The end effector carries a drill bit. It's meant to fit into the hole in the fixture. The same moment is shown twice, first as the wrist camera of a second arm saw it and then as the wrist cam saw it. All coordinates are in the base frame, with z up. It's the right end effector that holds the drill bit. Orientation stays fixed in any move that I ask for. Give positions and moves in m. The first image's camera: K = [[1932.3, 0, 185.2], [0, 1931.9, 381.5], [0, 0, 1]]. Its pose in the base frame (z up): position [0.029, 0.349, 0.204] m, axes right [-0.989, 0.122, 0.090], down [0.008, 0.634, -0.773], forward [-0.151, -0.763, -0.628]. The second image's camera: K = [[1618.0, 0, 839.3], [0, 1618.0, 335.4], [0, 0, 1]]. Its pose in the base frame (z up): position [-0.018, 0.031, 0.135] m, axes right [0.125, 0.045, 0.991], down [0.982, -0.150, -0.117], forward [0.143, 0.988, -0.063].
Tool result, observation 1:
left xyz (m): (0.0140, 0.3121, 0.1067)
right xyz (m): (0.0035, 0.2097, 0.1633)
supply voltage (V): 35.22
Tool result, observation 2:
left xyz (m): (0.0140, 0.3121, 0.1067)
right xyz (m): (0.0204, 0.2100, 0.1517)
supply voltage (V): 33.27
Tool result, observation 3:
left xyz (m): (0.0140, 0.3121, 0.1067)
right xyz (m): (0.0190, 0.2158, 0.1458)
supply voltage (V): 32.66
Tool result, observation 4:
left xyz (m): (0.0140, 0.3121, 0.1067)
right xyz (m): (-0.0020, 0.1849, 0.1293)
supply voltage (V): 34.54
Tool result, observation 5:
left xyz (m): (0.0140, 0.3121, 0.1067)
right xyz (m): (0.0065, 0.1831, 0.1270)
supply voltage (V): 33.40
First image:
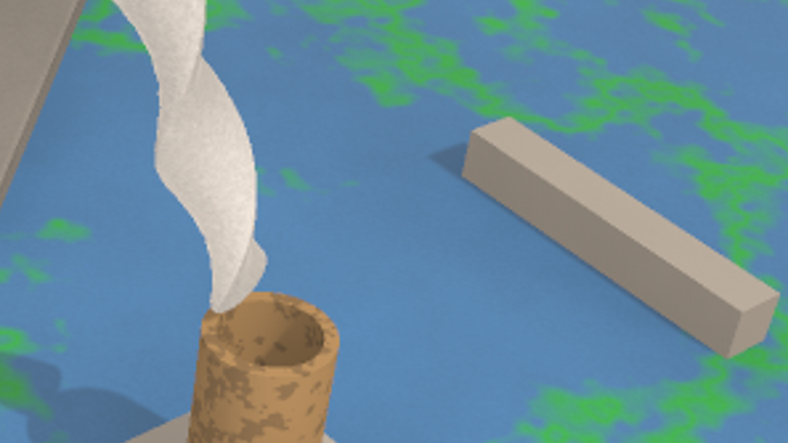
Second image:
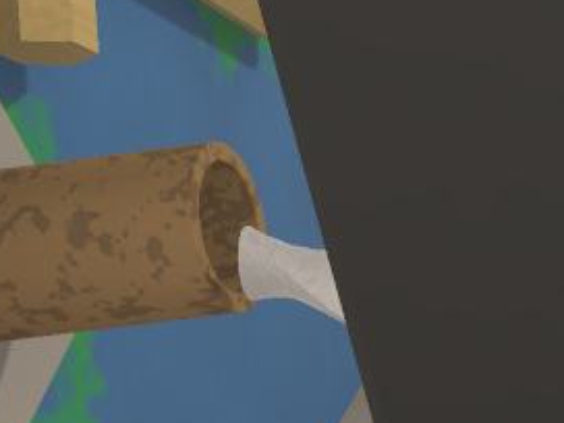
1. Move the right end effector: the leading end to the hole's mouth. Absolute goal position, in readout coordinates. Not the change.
(0.0032, 0.1884, 0.1235)

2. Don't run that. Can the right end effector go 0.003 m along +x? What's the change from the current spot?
(0.0030, 0.0000, 0.0000)
